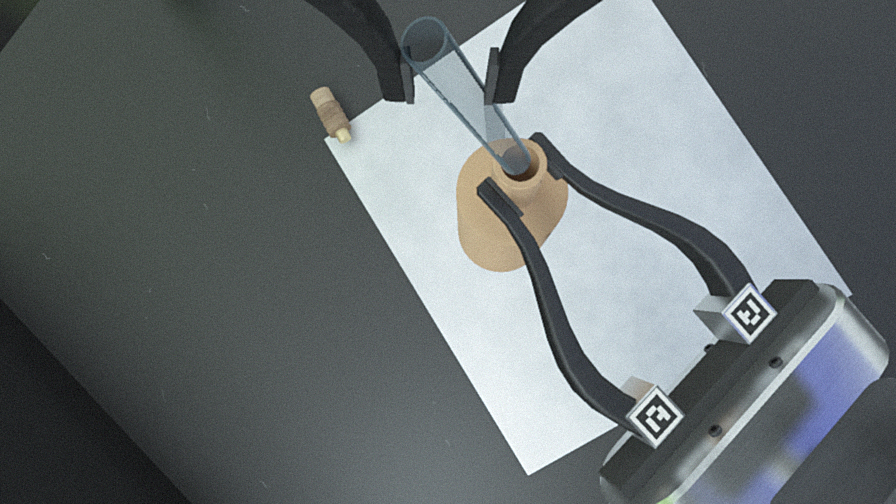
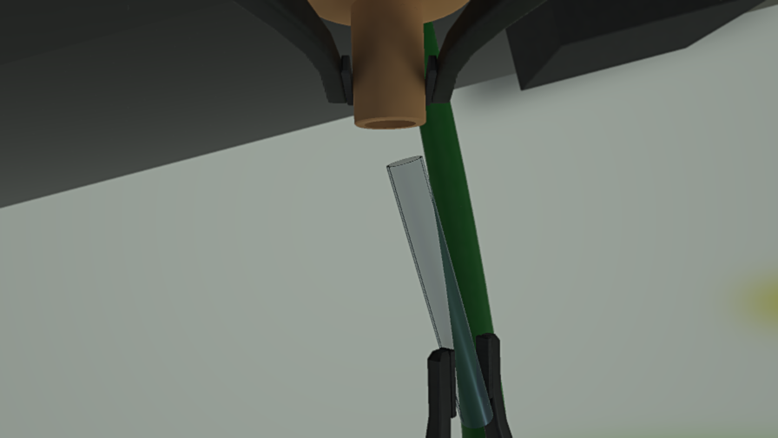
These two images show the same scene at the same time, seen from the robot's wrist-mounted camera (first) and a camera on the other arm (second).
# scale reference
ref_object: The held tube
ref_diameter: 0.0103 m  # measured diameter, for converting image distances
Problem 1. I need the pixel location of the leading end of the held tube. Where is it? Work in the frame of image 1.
[516, 160]
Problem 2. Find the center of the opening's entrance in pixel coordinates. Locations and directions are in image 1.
[520, 163]
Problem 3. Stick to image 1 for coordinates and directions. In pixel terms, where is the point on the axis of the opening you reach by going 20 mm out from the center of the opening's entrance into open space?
[526, 142]
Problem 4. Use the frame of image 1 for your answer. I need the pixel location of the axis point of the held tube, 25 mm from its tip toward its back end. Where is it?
[497, 136]
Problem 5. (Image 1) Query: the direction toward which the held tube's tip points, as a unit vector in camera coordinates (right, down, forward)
[0.34, 0.13, 0.93]
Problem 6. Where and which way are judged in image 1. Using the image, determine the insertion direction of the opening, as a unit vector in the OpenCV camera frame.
[0.03, 0.18, 0.98]
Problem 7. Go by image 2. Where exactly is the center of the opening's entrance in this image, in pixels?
[390, 124]
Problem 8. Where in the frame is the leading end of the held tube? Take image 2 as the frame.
[404, 161]
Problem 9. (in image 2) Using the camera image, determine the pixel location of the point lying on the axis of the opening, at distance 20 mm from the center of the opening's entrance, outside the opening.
[392, 198]
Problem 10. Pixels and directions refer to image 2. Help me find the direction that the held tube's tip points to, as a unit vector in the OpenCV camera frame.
[-0.28, -0.93, -0.23]
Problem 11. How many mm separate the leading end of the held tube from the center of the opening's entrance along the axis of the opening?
10 mm
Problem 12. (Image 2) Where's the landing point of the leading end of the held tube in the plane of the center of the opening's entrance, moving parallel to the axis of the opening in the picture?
[403, 124]
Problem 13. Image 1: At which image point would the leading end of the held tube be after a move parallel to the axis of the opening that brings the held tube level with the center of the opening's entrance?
[513, 169]
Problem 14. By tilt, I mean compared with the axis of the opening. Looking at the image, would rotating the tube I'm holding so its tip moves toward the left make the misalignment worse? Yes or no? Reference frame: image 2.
Yes
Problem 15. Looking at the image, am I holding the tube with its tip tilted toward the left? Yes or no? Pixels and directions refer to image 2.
Yes
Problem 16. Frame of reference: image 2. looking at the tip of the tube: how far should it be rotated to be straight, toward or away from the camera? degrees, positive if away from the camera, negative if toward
+12°
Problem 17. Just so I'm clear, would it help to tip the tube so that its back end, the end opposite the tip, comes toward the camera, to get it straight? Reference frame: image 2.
Yes
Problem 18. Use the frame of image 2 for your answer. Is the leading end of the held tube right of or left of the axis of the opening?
Right
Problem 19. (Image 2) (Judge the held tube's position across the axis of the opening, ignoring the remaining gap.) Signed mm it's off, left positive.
-4 mm
